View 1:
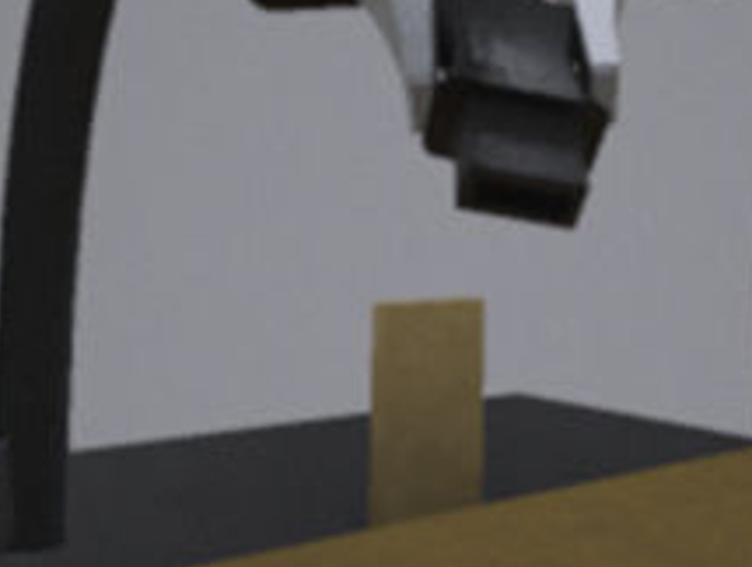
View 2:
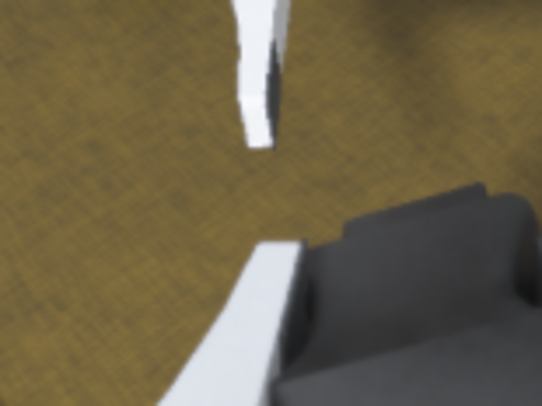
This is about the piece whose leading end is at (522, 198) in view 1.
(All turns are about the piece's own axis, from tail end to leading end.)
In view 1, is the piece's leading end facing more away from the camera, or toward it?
toward

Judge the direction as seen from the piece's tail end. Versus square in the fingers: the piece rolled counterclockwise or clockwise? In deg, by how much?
counterclockwise, 16.2 deg

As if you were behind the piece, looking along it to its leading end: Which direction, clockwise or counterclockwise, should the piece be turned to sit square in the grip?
clockwise

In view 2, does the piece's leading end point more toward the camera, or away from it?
away
